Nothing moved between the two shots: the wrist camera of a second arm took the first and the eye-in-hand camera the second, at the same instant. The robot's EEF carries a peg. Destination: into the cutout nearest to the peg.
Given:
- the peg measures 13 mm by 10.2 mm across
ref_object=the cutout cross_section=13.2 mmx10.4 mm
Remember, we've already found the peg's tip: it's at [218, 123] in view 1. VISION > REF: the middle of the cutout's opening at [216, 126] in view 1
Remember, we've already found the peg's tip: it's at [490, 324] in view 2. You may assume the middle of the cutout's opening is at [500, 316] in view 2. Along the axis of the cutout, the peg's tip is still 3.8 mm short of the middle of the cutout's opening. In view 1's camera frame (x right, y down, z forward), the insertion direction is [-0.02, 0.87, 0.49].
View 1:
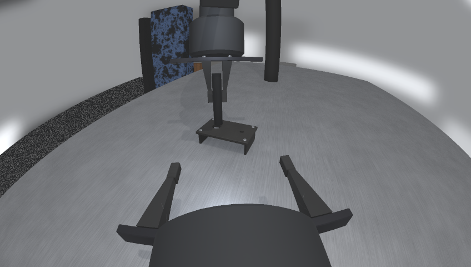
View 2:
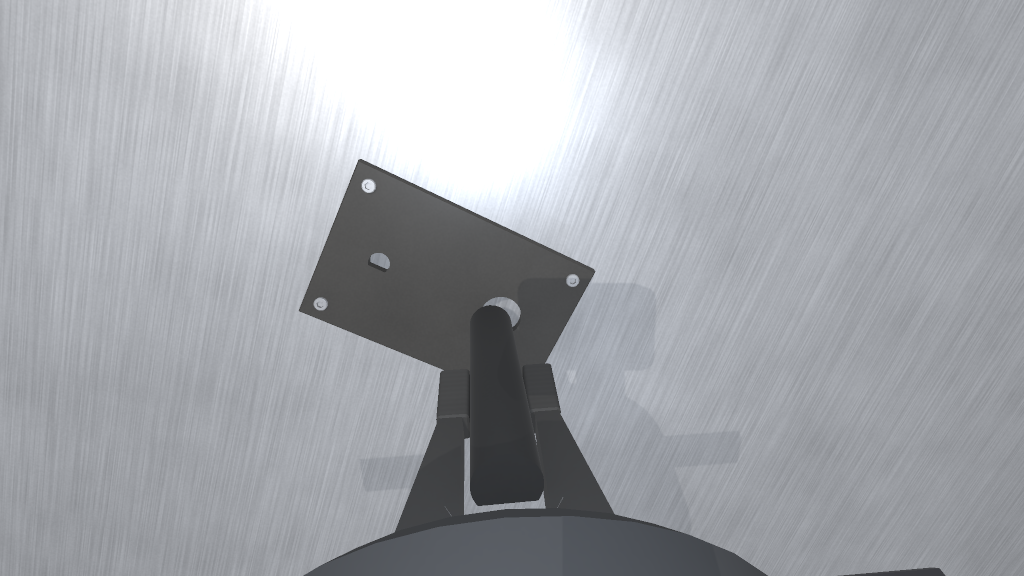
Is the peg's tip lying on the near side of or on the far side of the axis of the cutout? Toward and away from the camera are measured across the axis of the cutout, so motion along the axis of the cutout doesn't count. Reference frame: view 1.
far side
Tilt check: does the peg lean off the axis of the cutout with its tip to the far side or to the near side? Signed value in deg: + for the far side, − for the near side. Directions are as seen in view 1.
0
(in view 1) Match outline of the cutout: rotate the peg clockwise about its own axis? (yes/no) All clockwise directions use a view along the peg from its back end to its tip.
yes
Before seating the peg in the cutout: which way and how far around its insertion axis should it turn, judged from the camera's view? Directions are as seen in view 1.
clockwise 29°
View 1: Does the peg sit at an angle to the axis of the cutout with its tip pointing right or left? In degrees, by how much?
right, 1 degree
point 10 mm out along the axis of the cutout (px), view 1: [216, 120]
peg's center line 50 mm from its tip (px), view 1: [217, 91]
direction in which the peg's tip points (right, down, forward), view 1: [0.00, 0.87, 0.49]
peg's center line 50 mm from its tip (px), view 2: [499, 408]
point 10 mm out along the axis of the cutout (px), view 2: [501, 328]
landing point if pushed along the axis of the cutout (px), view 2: [490, 320]
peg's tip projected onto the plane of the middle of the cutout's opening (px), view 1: [218, 126]
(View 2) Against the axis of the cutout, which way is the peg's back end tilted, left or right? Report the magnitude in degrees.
right, 1 degree
